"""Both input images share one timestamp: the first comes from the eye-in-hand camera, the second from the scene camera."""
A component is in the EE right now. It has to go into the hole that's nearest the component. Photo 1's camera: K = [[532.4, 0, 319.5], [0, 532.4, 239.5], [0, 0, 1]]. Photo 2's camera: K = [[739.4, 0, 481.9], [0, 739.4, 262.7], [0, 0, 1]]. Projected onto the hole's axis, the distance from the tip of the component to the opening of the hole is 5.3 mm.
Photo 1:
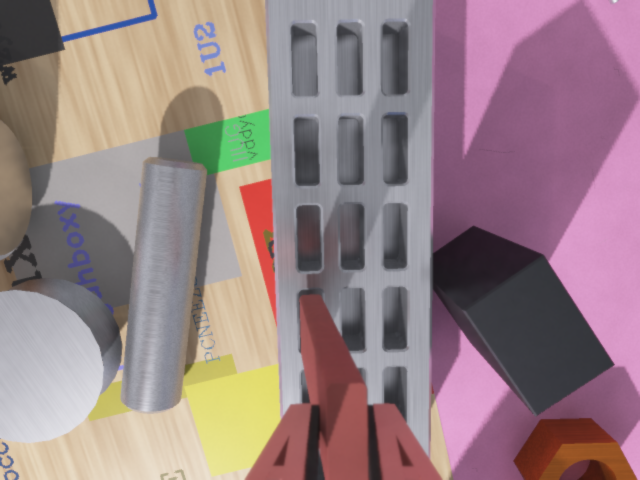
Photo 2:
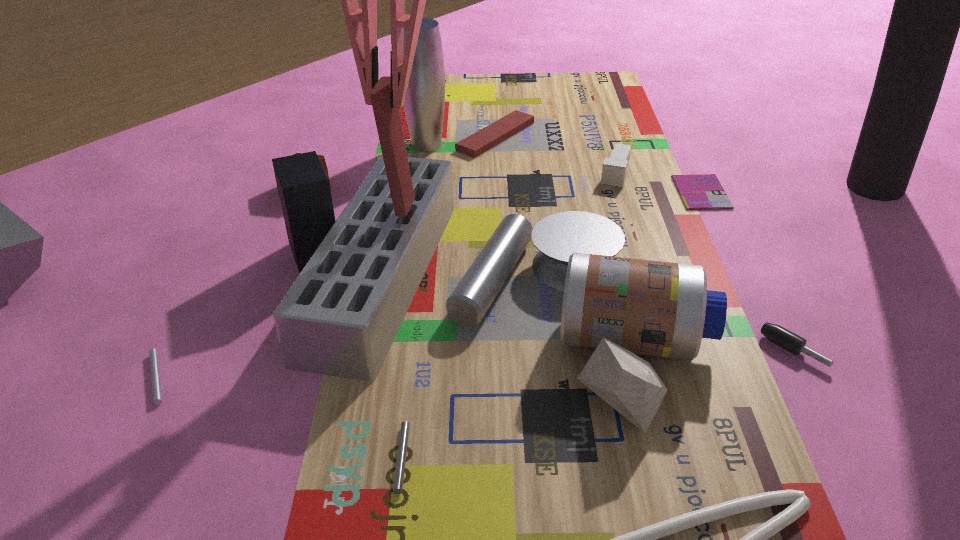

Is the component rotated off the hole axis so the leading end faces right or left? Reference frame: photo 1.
left
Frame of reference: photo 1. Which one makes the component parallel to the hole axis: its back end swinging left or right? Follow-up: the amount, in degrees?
left, 4°
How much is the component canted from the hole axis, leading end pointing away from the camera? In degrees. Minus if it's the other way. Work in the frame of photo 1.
4
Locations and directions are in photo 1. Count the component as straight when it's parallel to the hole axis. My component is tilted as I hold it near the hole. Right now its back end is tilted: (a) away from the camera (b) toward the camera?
b
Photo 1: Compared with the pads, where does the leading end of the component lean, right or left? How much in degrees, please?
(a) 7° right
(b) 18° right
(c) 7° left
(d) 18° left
c
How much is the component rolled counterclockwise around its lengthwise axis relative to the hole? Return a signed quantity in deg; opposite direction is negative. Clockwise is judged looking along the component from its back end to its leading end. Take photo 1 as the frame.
0
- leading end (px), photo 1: (311, 326)
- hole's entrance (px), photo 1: (311, 321)
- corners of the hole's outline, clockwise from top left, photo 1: (298, 290), (322, 289), (324, 352), (300, 353)
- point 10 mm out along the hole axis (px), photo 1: (311, 331)
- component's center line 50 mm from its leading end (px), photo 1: (327, 378)
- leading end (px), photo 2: (405, 206)
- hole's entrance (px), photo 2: (406, 214)
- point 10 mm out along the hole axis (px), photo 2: (404, 200)
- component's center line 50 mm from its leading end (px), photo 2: (391, 136)
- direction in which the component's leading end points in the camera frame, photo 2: [0.10, 0.77, 0.63]
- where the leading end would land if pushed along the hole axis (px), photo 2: (406, 214)
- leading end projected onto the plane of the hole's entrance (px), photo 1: (311, 321)
